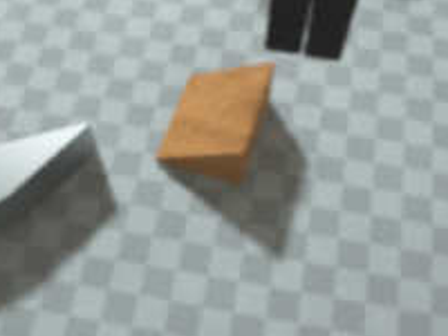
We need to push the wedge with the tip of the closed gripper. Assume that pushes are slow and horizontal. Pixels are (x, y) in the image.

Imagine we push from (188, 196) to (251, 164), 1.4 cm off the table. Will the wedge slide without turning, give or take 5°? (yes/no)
no
